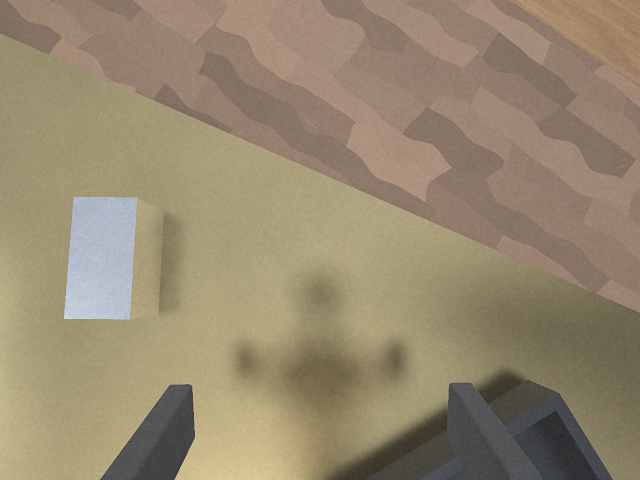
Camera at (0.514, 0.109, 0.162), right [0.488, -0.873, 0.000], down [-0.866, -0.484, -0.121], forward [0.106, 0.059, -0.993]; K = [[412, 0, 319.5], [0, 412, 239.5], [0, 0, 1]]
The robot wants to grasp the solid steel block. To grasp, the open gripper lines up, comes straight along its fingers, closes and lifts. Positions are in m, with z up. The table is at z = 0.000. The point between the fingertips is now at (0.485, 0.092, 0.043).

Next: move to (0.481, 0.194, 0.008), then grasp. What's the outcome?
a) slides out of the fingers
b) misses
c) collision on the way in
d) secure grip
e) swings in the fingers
d
